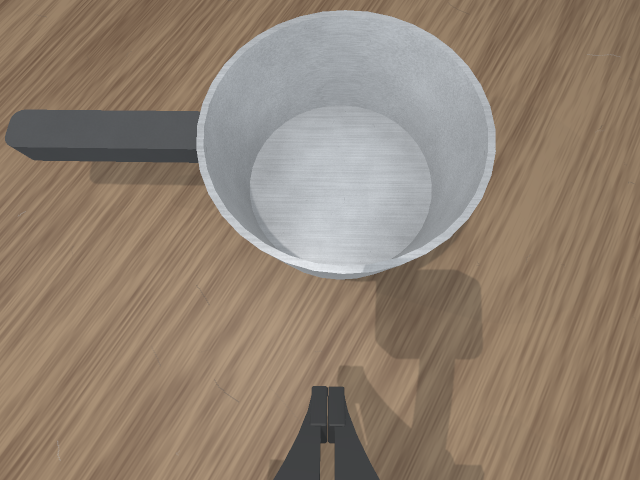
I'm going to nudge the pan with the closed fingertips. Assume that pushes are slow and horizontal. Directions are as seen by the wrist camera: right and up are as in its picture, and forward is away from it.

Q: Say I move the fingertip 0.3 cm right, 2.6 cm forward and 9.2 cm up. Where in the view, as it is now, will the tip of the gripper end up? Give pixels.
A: [333, 179]

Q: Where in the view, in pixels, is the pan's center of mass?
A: [332, 167]

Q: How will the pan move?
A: It slides along with almost no turn.

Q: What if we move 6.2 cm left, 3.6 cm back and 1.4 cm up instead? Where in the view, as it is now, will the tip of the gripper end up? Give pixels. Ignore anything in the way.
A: [127, 401]

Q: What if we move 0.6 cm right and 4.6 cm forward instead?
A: [336, 357]

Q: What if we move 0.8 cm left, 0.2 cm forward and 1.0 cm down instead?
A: [308, 415]

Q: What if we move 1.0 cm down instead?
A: [328, 420]
